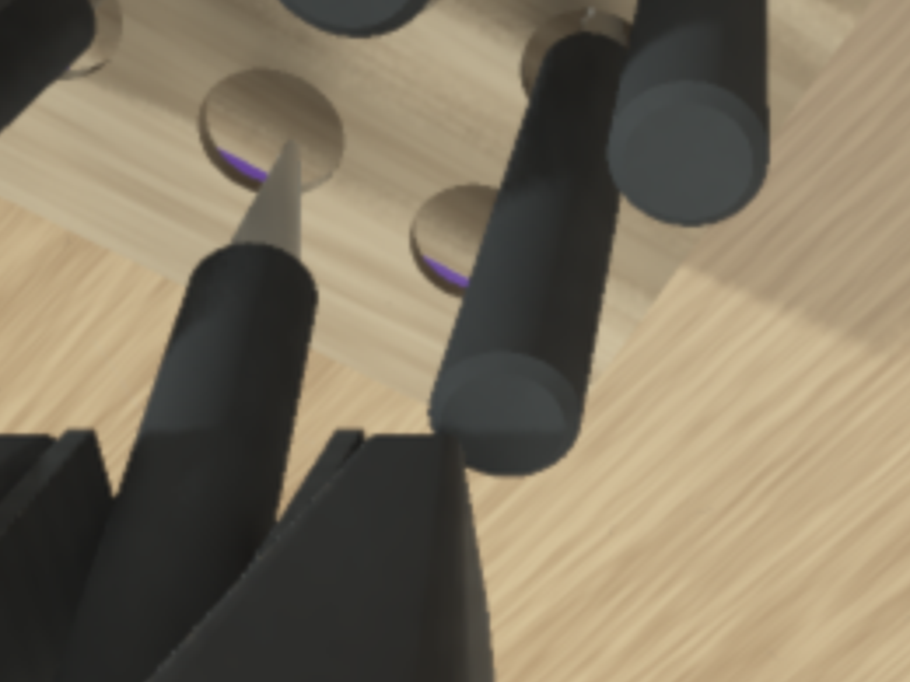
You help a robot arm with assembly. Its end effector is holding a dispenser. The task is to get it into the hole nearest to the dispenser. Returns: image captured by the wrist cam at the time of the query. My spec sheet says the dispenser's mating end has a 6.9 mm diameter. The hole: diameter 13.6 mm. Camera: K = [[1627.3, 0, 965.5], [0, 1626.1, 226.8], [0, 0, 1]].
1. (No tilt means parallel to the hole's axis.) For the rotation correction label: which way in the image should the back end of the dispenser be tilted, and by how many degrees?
Left, 8.0°

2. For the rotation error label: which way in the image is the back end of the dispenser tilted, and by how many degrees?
Right, 8.0°

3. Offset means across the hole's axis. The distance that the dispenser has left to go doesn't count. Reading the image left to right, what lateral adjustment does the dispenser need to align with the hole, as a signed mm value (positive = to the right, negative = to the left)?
-3 mm

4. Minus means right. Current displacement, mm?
-3 mm
